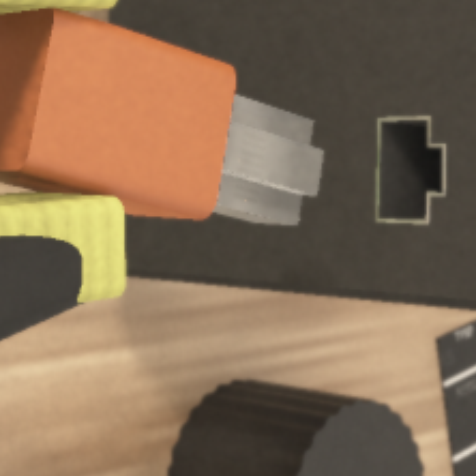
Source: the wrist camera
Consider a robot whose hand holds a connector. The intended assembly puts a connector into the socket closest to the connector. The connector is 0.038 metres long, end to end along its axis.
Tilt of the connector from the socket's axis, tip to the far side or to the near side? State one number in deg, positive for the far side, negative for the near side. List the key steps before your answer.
If it were straight, the connector would be seen about 42° from end-on
It's seen about 47° from end-on
Its back end leans 47 - 42 = 5° to the far side, so its tip points to the near side
So: -5

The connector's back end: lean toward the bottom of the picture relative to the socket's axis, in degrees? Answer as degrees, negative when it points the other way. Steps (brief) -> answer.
Tip at (285, 172)
30 mm back along its center line: (66, 108)
If it were straight, that would be at (73, 157)
The difference has a component of 47.9 px toward the top of the picture
At about 10.41 px/mm, that's 47.9 / 10.41 = 4.6 mm
Its back end leans asin(4.6 / 30) = 9° that way, so its tip points toward the bottom of the picture
So: -9

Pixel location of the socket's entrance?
(403, 169)

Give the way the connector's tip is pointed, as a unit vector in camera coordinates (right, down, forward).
[0.79, 0.24, 0.56]

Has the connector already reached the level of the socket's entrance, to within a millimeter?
No

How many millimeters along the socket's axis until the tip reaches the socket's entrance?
21.1 mm

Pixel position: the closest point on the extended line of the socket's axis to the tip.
(284, 160)

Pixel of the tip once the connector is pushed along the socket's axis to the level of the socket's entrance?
(404, 181)
